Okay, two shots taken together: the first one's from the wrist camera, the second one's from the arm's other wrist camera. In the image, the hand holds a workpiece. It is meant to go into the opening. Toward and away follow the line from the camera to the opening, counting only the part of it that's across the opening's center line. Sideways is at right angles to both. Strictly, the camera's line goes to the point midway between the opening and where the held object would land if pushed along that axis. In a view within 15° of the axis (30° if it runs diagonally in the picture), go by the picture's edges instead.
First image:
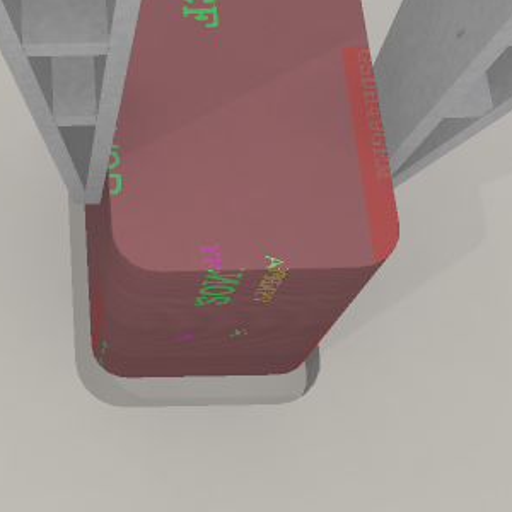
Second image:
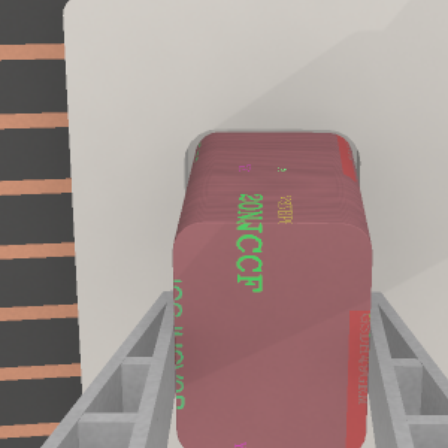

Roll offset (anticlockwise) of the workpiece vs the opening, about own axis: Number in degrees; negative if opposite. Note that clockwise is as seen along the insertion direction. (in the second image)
0

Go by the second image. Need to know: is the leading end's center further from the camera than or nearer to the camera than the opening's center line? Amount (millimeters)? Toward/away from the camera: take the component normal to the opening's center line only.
Nearer, 1.6 mm

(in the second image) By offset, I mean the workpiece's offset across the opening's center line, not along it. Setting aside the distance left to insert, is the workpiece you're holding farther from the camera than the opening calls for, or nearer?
Nearer
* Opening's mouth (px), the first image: x=188, y=253
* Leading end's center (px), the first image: x=190, y=238
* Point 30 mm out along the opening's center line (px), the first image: x=225, y=148
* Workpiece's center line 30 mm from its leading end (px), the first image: x=228, y=130
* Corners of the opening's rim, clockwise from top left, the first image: x=65, y=120, x=287, y=115, x=326, y=403, x=77, y=408
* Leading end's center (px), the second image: x=273, y=231
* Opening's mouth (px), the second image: x=271, y=236
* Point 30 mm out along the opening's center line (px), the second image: x=270, y=324
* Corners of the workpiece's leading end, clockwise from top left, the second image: x=194, y=131, x=353, y=132, x=347, y=325, x=197, y=324
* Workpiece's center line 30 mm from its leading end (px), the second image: x=272, y=318
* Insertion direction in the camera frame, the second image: [0.01, -0.26, 0.97]
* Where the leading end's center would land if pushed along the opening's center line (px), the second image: x=273, y=228
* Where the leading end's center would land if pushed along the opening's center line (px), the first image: x=189, y=241
